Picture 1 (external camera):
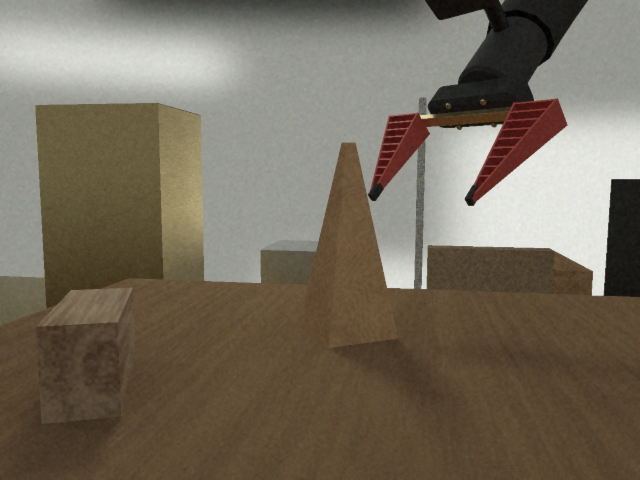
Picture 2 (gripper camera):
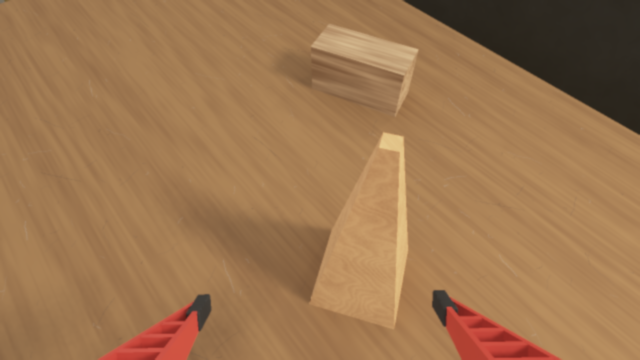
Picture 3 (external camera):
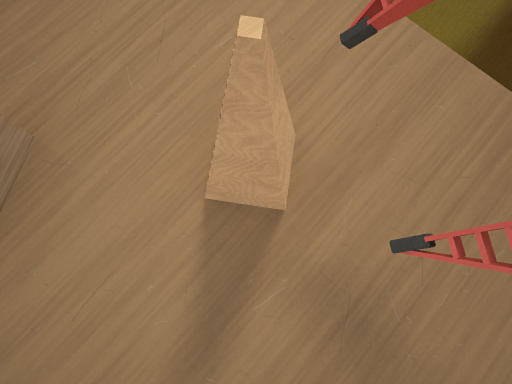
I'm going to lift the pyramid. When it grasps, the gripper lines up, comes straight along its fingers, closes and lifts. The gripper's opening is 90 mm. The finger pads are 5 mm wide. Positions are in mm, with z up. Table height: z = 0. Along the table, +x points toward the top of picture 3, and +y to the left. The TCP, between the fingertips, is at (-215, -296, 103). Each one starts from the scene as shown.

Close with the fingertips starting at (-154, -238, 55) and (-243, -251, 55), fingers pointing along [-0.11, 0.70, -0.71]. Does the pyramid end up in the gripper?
Yes

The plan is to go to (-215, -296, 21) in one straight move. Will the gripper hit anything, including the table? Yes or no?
No

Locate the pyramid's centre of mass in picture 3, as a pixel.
(251, 144)

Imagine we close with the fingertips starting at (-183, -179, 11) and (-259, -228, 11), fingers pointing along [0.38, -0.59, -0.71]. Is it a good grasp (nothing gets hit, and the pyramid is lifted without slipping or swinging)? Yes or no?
No

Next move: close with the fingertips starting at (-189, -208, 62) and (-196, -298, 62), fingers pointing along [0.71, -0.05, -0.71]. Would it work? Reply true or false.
true

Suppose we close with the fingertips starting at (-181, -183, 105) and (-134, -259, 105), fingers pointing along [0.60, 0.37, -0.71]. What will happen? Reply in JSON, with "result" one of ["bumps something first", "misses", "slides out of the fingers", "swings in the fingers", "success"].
{"result": "success"}

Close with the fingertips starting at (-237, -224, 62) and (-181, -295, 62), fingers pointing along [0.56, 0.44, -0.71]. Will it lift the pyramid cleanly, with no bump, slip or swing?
No.

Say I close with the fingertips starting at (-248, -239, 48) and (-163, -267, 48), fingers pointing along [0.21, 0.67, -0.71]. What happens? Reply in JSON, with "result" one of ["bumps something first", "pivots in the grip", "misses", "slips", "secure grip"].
{"result": "secure grip"}

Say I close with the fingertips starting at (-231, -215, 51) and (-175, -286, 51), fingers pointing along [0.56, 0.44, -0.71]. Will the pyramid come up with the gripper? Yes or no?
No

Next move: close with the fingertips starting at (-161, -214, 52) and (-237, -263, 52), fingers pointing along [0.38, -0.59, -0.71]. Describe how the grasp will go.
It slips out as the fingers close.

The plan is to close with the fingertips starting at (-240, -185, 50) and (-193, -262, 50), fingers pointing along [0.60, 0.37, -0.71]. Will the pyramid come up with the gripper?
No.

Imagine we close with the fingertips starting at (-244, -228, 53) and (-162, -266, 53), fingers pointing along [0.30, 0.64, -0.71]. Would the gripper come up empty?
No.

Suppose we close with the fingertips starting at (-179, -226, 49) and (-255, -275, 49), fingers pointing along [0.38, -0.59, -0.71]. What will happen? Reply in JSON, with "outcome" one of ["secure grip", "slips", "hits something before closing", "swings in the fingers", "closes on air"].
{"outcome": "hits something before closing"}

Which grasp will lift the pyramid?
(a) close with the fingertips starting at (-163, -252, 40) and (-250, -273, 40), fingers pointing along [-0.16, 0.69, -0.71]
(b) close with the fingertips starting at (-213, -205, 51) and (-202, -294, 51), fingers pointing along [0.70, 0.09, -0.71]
(b)

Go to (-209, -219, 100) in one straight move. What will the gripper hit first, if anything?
Nothing
